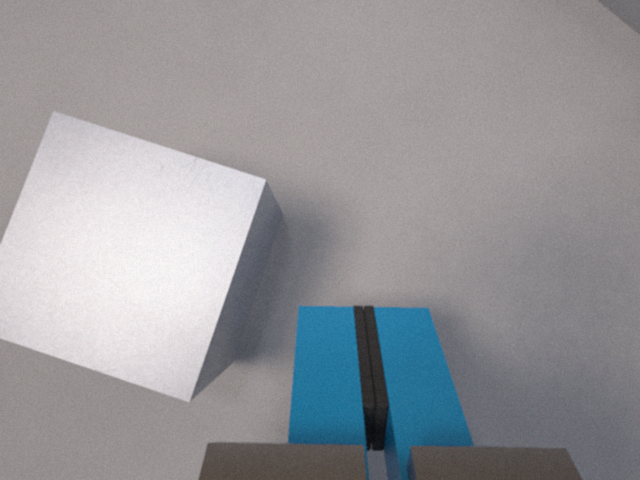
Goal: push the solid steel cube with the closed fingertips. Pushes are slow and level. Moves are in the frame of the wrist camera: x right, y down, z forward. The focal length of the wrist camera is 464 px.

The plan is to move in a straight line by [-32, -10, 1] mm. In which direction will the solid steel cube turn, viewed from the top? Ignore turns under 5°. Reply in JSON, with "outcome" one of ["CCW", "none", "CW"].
{"outcome": "none"}
